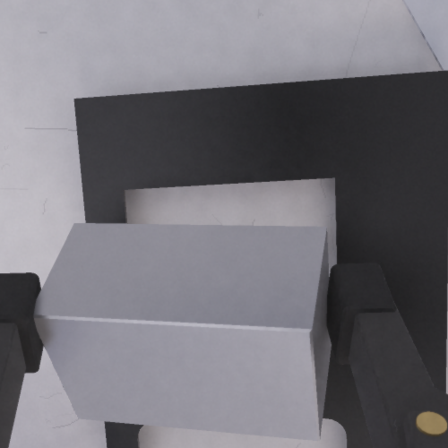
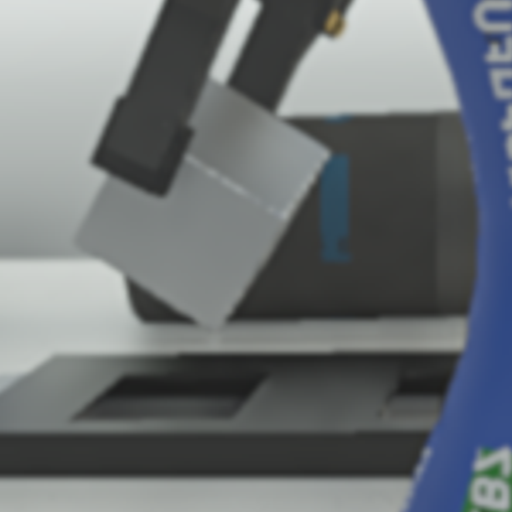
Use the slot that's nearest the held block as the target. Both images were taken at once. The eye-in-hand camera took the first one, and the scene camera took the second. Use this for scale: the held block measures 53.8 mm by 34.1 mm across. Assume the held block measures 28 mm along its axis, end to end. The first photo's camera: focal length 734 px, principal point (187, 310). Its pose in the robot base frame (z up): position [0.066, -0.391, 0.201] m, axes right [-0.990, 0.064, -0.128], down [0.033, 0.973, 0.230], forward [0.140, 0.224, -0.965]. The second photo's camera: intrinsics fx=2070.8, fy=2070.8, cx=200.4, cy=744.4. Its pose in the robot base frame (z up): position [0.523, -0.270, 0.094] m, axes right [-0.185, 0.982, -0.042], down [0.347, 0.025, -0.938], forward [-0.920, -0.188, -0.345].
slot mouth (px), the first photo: (230, 251)
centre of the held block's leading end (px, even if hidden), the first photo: (207, 282)
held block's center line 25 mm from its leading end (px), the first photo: (182, 369)
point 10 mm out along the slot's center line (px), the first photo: (227, 257)
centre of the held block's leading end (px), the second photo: (174, 251)
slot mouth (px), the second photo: (174, 395)
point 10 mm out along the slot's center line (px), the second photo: (172, 349)
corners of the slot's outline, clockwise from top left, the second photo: (66, 421), (124, 373), (272, 371), (231, 420)
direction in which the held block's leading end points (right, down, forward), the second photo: [-0.47, 0.71, 0.52]
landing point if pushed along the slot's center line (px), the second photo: (181, 397)
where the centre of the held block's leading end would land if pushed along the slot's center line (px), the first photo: (219, 259)

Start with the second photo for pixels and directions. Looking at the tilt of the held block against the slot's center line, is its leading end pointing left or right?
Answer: left

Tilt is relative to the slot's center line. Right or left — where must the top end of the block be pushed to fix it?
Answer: It must be pushed to the left.

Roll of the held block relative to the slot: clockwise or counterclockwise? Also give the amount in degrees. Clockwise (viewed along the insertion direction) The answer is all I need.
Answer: 0°

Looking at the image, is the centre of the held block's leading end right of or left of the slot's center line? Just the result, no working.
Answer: right

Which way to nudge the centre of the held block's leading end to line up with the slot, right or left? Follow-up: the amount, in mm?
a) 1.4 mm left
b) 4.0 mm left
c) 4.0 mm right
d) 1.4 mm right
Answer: a

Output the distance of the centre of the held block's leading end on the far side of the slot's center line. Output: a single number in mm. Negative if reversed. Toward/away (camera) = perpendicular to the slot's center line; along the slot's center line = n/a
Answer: -3.5

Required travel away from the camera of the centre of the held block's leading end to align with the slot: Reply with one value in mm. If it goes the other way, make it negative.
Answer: 3.5

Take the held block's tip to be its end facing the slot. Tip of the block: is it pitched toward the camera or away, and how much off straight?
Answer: Away, 17°

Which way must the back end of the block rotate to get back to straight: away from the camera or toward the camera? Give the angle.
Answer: Away from the camera, 17°
